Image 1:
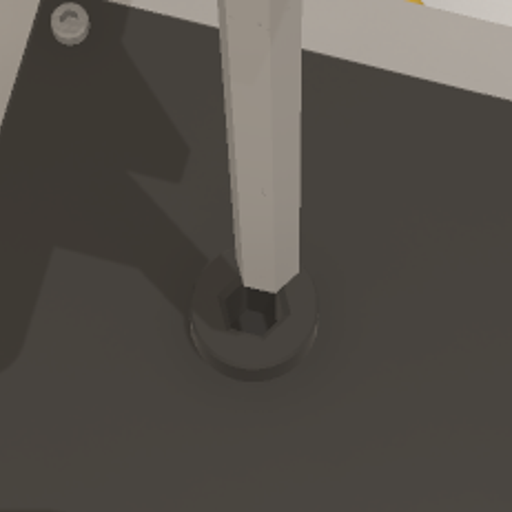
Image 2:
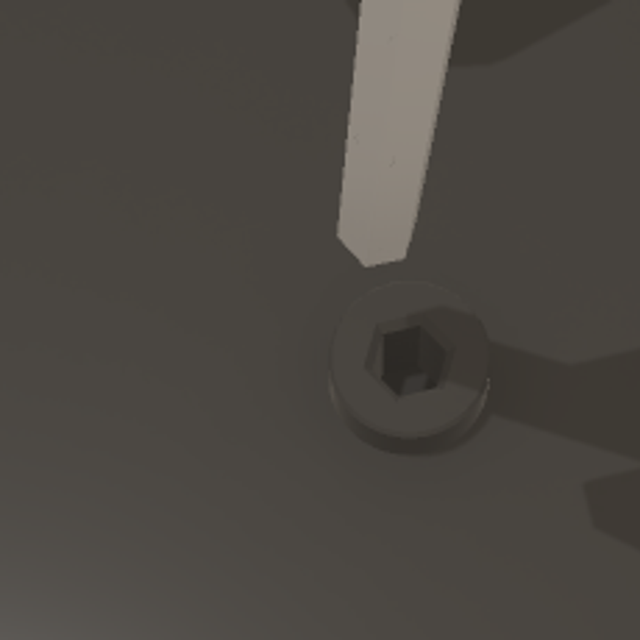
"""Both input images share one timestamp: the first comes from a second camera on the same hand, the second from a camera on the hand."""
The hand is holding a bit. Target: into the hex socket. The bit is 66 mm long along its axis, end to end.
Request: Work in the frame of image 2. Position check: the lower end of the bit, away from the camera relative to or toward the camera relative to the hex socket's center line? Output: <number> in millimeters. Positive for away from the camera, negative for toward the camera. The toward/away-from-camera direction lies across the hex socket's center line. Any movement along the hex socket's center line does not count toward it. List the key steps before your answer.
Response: Image 2: leading end at [376, 230], hex socket at [409, 356]
Image 1: leading end at [267, 267], hex socket at [254, 304]
Let g be the gap along the axis, d the offset away from image 2's camera, and s the offset to the right in image 2
s ≈ -3.5 mm
In image 2 it looks 10.3 mm out along the axis: 0.48 g + 0.88 d + 0.02 s = 10.3
In image 1 it looks 3.9 mm out along the axis: 0.45 g - 0.75 d + 0.48 s = 3.9
Solving: g = 16.8 mm, d = 2.6 mm
So: +2.6

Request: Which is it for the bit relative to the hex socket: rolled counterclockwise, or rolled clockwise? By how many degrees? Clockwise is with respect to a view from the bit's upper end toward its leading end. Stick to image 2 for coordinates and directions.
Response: 0°

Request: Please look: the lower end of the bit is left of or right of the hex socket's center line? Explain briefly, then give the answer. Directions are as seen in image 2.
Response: Leading end at [376, 230], hex socket at [409, 356]
Gap along the axis ≈ 16.6 mm
Pushed straight in, it lands at [375, 330]
Its miss has a component of 34.8 px left
Scale that way ≈ 9.81 px/mm
Offset = 34.8 / 9.81 = 3.5 mm
So: Left

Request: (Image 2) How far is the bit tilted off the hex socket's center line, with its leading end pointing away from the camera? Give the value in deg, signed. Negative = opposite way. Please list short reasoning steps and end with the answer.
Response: Leading end at [376, 230]
20 mm back along its center line: [397, 91]
If it were straight, that would be at [377, 70]
The difference has a component of 19.6 px toward the camera
At about 12.37 px/mm, that's 19.6 / 12.37 = 1.6 mm
Its upper end leans asin(1.6 / 20) = 5° that way, so its leading end points away from the camera
So: +5

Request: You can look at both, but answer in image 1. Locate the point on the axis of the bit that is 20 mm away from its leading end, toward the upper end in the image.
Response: [263, 136]

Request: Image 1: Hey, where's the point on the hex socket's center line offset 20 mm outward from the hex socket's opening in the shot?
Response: [253, 215]

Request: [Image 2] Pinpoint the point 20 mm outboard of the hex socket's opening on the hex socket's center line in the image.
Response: [415, 237]

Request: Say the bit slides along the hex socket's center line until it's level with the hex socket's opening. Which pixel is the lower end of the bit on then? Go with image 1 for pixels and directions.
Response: [266, 335]
